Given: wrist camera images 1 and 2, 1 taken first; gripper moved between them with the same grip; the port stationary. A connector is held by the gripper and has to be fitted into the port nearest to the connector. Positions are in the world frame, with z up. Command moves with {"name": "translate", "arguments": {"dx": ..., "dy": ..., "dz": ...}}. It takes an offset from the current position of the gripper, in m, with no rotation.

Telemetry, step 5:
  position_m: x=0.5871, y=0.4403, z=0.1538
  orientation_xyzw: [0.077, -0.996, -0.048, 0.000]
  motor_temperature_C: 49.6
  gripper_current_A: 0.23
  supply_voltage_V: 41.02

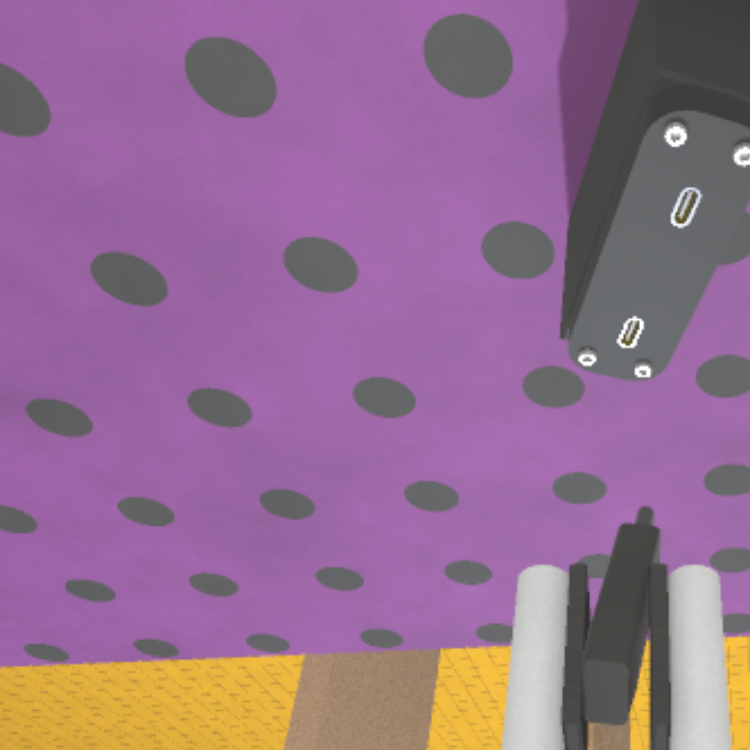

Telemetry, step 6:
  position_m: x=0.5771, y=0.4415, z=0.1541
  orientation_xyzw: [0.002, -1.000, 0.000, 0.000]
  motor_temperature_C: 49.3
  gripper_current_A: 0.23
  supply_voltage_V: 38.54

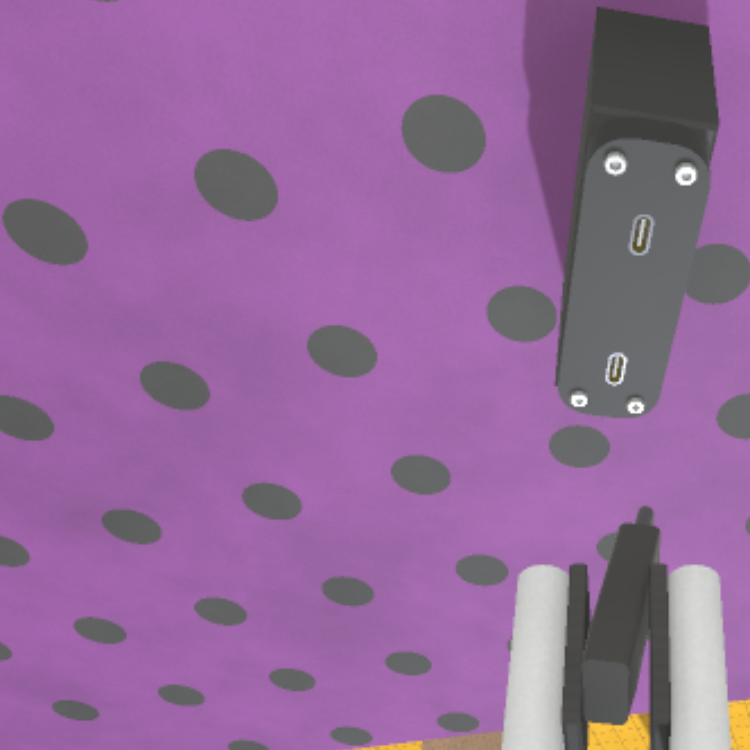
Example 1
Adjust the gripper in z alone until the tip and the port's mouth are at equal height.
{"name": "translate", "arguments": {"dx": 0.0000, "dy": 0.0000, "dz": -0.0810}}
